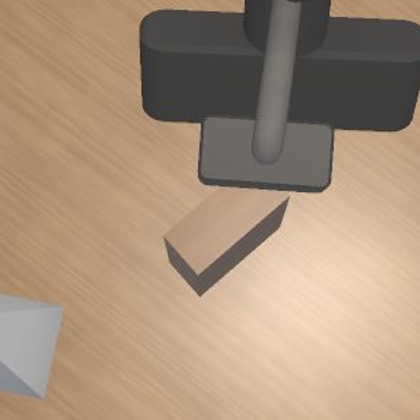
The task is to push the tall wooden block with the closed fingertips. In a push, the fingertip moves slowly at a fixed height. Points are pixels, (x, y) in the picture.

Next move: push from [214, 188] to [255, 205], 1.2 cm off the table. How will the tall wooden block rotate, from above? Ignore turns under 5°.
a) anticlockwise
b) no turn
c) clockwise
c

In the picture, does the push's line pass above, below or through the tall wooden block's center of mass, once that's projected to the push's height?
Above it

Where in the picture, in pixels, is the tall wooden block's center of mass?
[225, 231]

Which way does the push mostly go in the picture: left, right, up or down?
right
